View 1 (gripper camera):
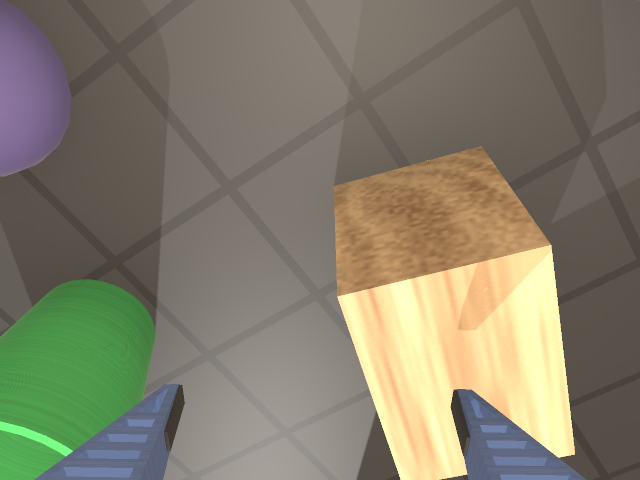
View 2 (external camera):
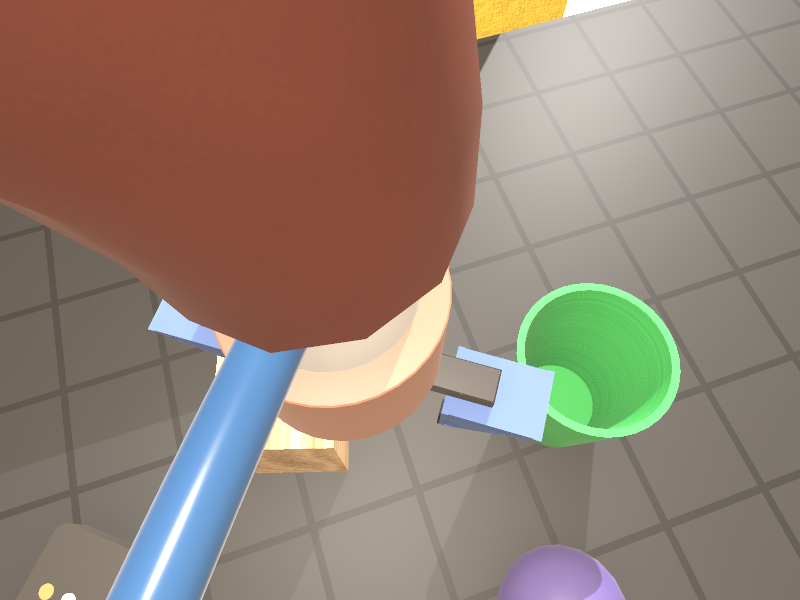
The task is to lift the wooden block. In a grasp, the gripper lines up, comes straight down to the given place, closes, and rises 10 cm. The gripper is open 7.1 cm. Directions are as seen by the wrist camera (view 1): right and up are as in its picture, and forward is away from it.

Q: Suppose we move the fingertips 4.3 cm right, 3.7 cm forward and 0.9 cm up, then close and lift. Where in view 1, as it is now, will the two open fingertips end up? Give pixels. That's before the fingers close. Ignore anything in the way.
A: (341, 335) and (556, 339)

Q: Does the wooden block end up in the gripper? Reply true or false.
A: true

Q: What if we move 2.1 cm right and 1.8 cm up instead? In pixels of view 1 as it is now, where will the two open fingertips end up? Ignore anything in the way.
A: (262, 325) and (530, 330)

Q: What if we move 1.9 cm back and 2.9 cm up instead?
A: (163, 290) and (471, 295)

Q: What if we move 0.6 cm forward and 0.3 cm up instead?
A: (189, 376) and (446, 381)

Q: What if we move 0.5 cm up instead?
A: (183, 374) and (451, 379)

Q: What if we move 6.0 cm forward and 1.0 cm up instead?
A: (223, 323) and (413, 326)

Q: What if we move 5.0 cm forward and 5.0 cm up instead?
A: (217, 213) and (418, 216)

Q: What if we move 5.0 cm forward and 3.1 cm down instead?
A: (218, 441) and (418, 444)

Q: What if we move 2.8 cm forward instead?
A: (205, 369) and (430, 372)
